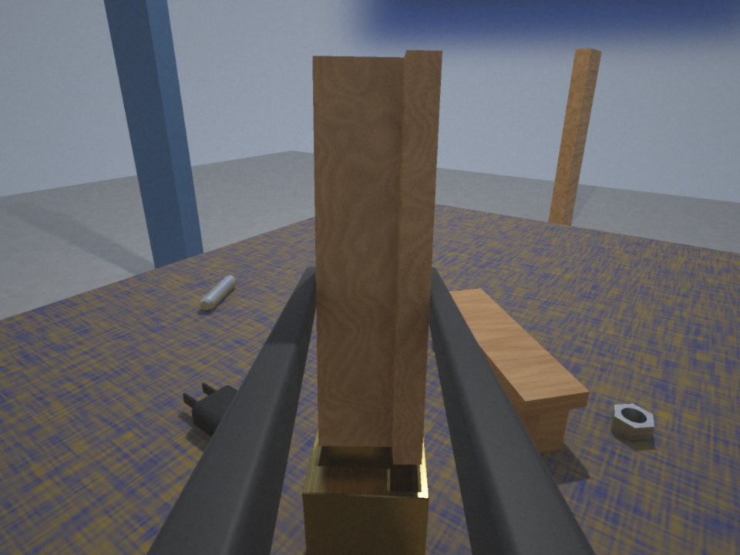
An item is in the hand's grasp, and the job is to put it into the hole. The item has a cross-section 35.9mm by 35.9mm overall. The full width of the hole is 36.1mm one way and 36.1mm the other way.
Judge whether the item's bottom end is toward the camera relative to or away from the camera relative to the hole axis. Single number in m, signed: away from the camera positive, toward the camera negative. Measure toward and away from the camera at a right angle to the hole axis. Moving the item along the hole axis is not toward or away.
0.0010

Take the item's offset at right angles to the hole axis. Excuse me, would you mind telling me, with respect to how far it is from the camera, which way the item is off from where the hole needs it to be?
Too far from the camera

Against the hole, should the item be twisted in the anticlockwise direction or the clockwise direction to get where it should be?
clockwise

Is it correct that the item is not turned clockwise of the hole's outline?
Yes

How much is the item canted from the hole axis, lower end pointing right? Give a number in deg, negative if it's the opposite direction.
-1

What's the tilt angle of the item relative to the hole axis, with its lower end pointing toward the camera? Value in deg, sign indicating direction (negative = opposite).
8

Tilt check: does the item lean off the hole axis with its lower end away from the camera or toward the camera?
Toward
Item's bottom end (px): (368, 432)
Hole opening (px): (368, 448)
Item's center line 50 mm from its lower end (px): (370, 305)
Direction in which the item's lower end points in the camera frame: [-0.02, 0.97, 0.25]
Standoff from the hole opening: 0.0068 m
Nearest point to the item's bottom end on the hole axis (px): (368, 434)
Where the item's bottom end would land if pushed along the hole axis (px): (368, 446)
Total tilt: 8°
